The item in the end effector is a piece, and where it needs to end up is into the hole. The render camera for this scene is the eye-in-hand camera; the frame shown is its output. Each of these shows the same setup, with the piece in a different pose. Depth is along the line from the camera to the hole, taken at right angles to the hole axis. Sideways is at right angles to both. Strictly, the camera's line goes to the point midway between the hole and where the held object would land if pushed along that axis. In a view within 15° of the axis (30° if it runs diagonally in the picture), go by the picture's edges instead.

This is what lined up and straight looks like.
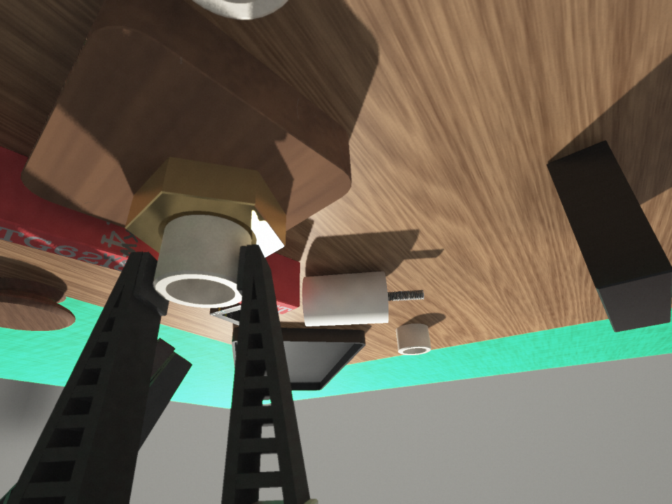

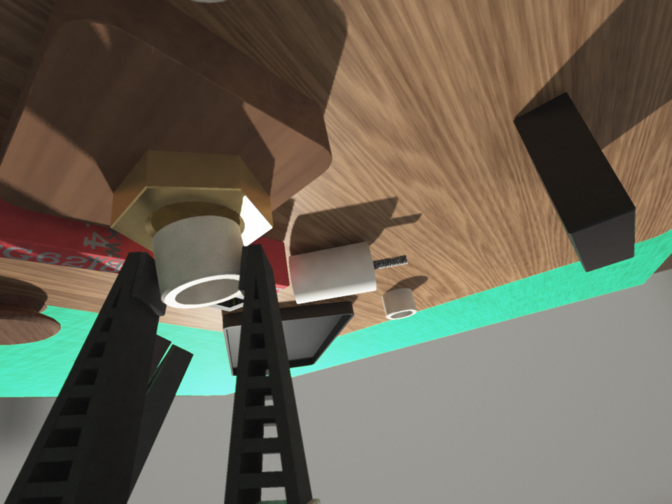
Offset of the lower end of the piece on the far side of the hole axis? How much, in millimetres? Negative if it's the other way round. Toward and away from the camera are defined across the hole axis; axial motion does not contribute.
0
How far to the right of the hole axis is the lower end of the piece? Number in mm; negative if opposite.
0
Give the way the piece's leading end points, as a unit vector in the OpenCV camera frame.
[-0.31, -0.89, 0.34]

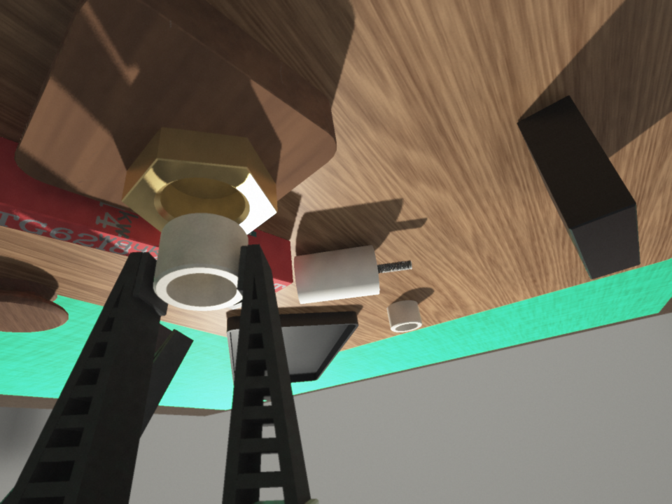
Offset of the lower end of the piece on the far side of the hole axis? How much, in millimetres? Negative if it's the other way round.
+2
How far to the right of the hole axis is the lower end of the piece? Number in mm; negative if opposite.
+1
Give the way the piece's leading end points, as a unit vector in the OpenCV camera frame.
[-0.14, -0.81, 0.57]
